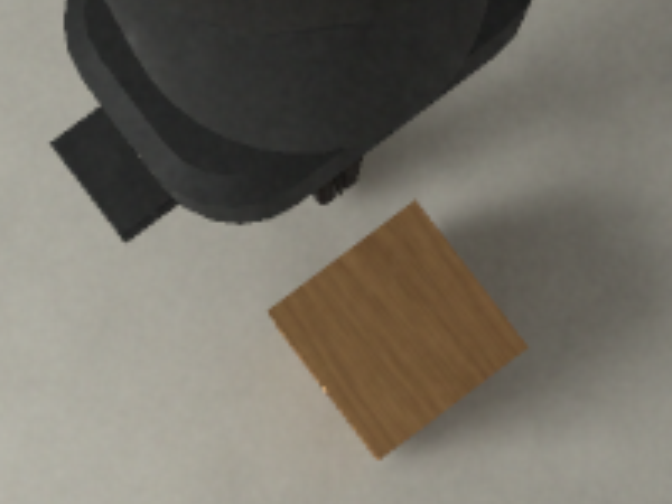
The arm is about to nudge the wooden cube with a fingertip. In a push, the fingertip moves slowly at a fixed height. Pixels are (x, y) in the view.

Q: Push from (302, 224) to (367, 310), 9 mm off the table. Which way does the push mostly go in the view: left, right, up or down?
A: down

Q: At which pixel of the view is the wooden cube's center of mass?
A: (394, 338)

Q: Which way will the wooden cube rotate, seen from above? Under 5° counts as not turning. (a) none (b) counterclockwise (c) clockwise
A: a
